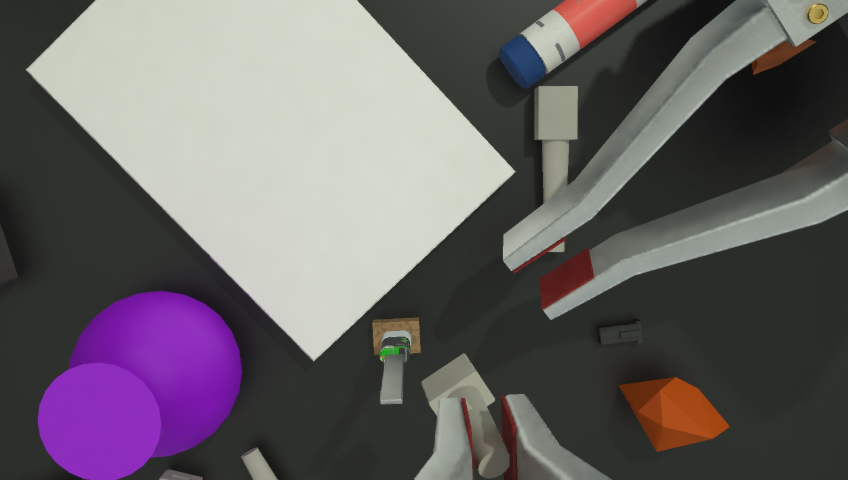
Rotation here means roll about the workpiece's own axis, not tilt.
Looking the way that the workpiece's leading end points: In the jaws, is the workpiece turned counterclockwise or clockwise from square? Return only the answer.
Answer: Counterclockwise
